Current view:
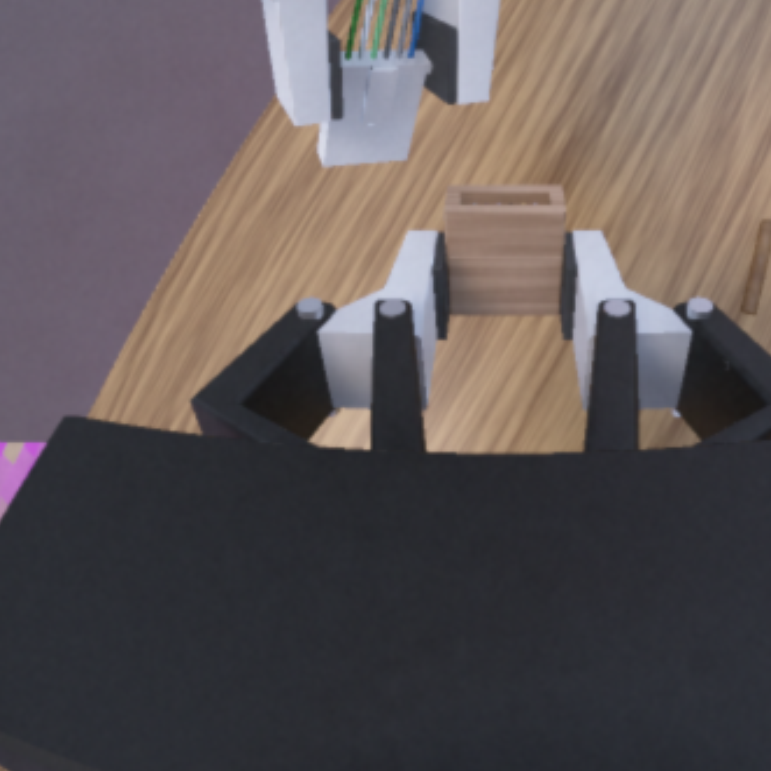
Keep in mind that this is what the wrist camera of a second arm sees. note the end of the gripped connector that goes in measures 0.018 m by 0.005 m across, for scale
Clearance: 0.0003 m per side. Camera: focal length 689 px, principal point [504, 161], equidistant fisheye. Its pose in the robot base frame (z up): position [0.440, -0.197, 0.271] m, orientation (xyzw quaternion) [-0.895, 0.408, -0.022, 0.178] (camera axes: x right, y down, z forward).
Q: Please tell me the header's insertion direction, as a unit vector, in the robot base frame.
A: [-0.56, -0.41, -0.72]
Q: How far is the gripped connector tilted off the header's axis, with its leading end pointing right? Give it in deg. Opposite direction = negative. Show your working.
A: Leading end at [362, 156]
20 mm back along its center line: [376, 74]
If it were straight, that would be at [353, 64]
The difference has a component of 23.9 px right
At about 5.15 px/mm, that's 23.9 / 5.15 = 4.6 mm
Its rear end leans asin(4.6 / 20) = 13° that way, so its leading end points left
Answer: -13
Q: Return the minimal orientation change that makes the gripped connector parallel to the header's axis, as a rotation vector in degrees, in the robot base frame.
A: [-14, -1, 11]
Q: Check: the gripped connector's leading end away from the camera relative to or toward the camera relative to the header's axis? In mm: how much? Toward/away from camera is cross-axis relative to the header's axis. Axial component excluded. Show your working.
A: Leading end at [362, 156], header at [504, 198]
Gap along the axis ≈ 8.2 mm
Pushed straight in, it lands at [365, 191]
Its miss has a component of 14.8 px away from the camera
Scale that way ≈ 2.36 px/mm
Offset = 14.8 / 2.36 = 6.3 mm
Answer: away, 6.3 mm
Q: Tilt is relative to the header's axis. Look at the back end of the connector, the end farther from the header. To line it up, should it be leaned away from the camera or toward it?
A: Away
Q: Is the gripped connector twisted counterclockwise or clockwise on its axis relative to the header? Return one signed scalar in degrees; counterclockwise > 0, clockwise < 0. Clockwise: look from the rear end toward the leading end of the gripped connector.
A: +27
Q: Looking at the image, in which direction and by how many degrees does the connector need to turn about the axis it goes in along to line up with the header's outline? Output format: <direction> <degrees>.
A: clockwise 27
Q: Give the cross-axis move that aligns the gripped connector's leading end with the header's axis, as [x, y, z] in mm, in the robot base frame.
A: [18.2, -23.2, -1.2]
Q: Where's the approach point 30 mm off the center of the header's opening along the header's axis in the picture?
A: [504, 58]
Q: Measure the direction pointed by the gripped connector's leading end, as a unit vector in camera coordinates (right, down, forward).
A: [-0.25, 0.78, 0.58]
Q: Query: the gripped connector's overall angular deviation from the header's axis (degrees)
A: 18°
